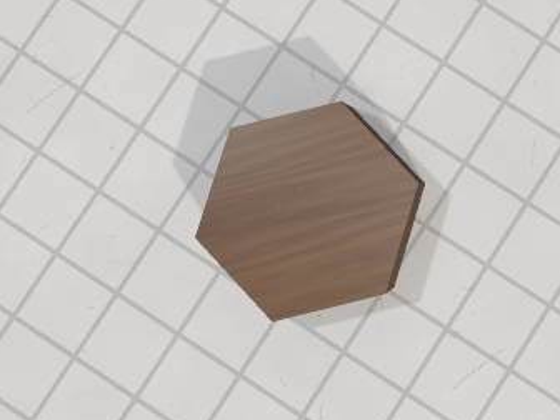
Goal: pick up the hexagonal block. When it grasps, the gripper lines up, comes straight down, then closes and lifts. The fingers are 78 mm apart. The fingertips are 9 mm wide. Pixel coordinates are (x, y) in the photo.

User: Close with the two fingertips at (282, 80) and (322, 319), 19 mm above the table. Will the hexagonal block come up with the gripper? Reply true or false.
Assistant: false
